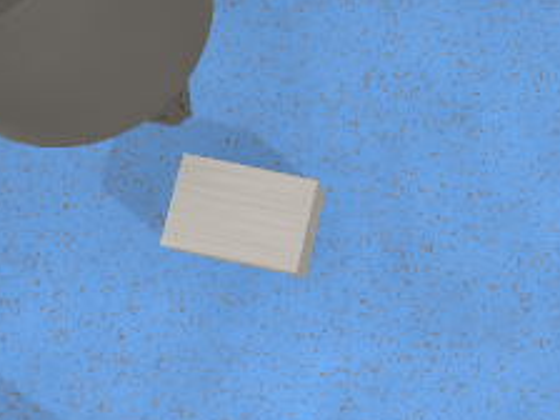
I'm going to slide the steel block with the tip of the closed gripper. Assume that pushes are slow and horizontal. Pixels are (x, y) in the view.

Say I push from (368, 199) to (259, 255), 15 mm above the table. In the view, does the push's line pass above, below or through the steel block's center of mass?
Below it

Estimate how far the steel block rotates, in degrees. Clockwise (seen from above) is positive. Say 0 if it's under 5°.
35
